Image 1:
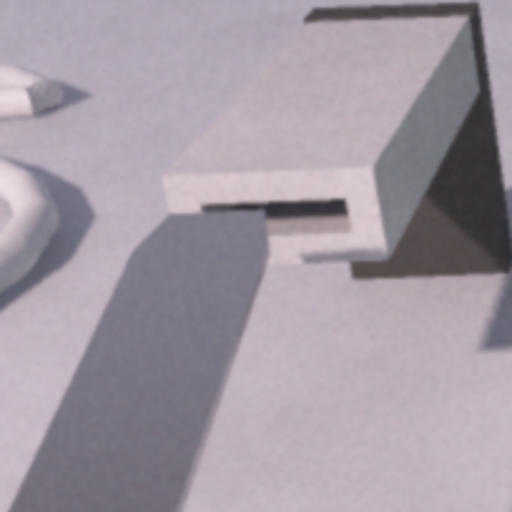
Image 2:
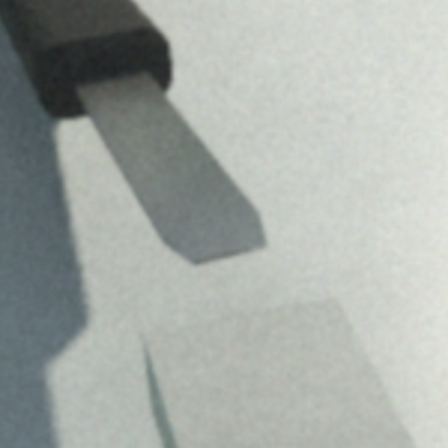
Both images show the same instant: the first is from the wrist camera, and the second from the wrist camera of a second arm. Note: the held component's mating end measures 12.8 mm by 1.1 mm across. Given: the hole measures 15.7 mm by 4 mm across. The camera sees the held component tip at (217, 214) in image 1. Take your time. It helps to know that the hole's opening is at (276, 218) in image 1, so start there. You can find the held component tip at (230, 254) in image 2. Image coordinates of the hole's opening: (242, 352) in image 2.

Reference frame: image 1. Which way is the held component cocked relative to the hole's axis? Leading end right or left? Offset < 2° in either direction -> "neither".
left
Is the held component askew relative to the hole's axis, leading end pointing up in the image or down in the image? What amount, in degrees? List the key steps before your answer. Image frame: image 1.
Leading end at (217, 214)
30 mm back along its center line: (152, 374)
If it were straight, that would be at (115, 338)
The difference has a component of 39.2 px down in the image
At about 10.75 px/mm, that's 39.2 / 10.75 = 3.6 mm
Its back end leans asin(3.6 / 30) = 7° that way, so its leading end points up in the image
=> 7° up
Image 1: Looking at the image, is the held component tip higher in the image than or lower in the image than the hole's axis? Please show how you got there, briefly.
Leading end at (217, 214), hole at (276, 218)
Gap along the axis ≈ 12.2 mm
Pushed straight in, it lands at (250, 173)
Its miss has a component of 45.7 px up in the image
Scale that way ≈ 8.93 px/mm
Offset = 45.7 / 8.93 = 5.1 mm
=> higher
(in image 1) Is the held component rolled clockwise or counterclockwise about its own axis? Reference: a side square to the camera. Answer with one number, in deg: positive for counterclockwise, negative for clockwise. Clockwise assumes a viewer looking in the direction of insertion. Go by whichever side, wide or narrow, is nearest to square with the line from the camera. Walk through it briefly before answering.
Across its leading end, its midline runs from (170, 216) to (264, 212)
Square to the camera, that would run from (171, 195) to (263, 232)
So it's rolled about 29° counterclockwise
=> 29
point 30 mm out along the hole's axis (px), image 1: (192, 333)
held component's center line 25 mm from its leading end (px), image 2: (177, 179)
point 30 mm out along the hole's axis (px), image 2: (189, 218)
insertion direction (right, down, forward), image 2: [0.39, 0.53, -0.76]
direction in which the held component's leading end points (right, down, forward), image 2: [0.46, 0.41, -0.79]
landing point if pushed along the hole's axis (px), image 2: (255, 312)
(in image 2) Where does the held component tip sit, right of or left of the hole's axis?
right
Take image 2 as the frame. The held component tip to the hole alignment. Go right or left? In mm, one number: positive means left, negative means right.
3.1
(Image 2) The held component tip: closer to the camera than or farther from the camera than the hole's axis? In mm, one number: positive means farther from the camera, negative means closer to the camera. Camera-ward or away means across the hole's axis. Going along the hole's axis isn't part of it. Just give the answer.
-4.5
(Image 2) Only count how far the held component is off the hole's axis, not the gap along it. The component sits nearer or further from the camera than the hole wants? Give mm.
Nearer, 4.5 mm.
